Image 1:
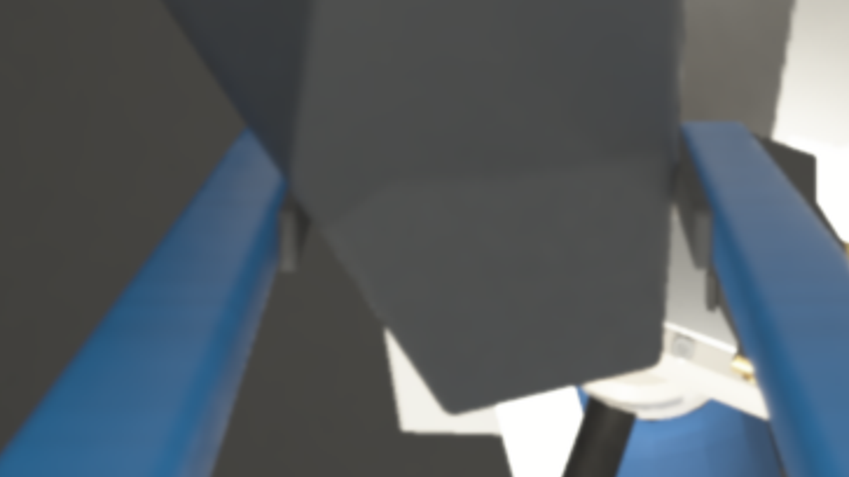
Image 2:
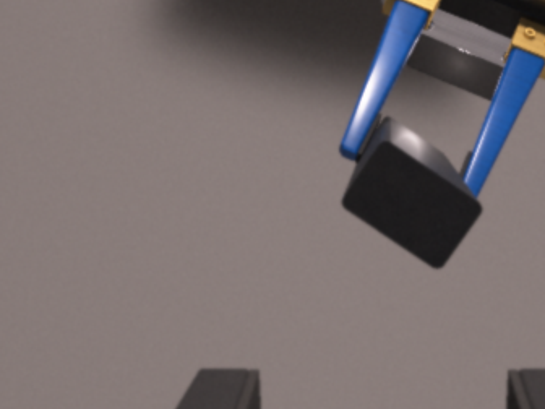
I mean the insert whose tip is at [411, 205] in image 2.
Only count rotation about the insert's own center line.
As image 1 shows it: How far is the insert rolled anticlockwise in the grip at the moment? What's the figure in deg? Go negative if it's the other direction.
12

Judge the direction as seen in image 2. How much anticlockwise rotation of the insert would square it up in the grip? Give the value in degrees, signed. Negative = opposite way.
12
